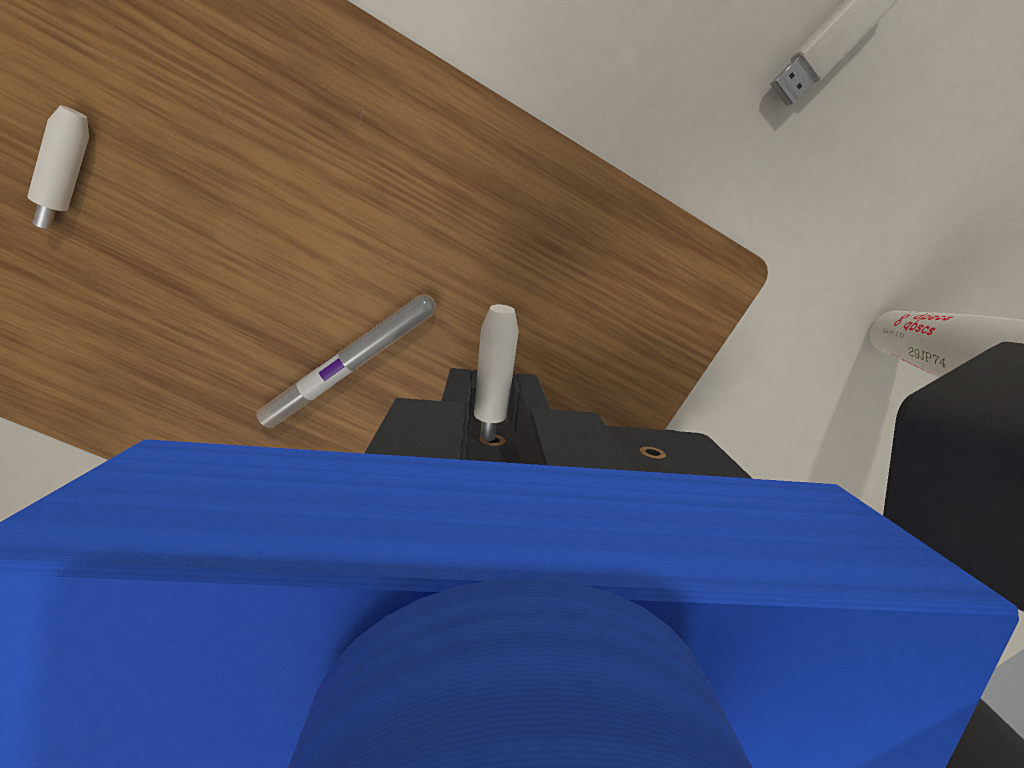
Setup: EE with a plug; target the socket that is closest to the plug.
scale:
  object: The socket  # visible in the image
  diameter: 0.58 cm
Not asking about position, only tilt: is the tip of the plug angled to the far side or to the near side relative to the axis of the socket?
far side

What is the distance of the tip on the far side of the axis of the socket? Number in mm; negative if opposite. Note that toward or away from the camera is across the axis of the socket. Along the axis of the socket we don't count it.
-3.5

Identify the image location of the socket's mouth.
(492, 439)

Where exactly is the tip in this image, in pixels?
(487, 438)

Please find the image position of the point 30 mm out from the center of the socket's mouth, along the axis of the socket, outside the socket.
(499, 363)

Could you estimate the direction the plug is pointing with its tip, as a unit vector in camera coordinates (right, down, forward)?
[-0.12, 0.87, 0.48]

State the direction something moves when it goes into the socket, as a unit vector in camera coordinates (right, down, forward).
[-0.10, 0.95, 0.31]

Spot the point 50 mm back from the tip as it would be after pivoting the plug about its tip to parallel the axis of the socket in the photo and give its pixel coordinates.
(500, 302)

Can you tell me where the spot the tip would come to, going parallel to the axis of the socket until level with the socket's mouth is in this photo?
(486, 443)
